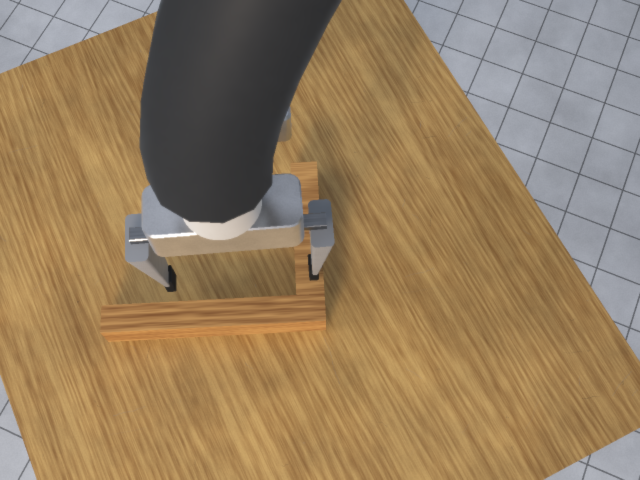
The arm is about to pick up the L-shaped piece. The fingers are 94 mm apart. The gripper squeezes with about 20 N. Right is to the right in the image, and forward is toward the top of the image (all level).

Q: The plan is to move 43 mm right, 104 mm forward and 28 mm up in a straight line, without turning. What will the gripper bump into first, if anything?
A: Nothing
